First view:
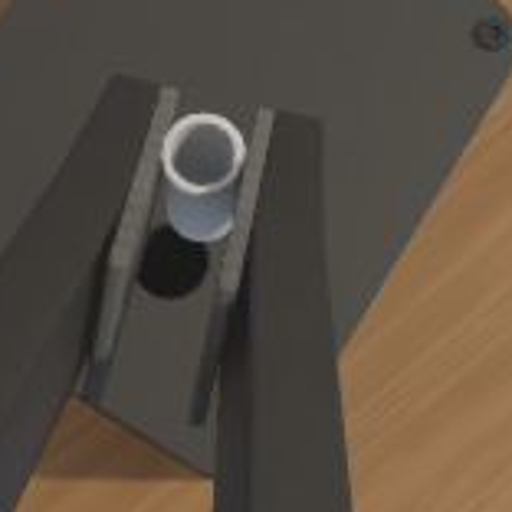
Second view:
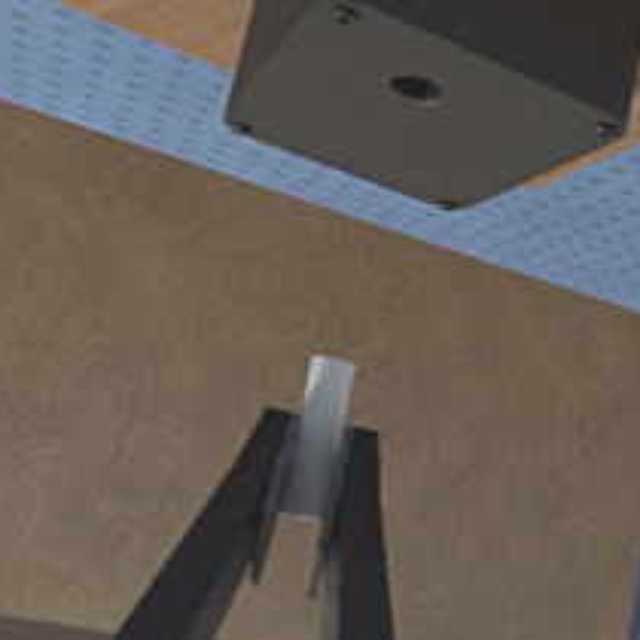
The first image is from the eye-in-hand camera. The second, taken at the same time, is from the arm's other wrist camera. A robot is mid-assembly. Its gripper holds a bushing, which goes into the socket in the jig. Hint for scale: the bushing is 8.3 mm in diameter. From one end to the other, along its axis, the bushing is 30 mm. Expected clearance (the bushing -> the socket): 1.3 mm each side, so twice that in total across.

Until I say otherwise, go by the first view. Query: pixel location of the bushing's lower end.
(203, 205)
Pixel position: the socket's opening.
(170, 260)
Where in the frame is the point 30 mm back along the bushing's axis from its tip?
(202, 154)
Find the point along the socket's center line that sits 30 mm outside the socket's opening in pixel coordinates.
(170, 230)
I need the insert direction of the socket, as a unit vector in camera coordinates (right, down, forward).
[-0.13, 0.27, 0.95]
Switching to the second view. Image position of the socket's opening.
(416, 89)
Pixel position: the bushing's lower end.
(334, 361)
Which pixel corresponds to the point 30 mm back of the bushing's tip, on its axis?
(302, 514)
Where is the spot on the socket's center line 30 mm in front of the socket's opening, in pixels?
(385, 226)
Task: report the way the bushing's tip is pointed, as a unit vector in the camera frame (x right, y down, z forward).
[0.19, -0.97, 0.16]
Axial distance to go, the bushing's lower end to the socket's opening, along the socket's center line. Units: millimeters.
59.3 mm
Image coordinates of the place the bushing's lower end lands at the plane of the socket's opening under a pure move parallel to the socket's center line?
(398, 83)
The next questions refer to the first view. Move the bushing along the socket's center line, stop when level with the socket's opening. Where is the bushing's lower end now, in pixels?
(194, 270)
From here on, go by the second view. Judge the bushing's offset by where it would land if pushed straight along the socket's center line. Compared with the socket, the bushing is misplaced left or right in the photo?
Left
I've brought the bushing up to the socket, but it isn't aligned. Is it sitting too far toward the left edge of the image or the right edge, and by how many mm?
The left edge, 3.8 mm
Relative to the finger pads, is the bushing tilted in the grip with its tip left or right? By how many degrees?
Left, 1 degree
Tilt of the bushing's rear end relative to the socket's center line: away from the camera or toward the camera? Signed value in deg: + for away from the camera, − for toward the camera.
0
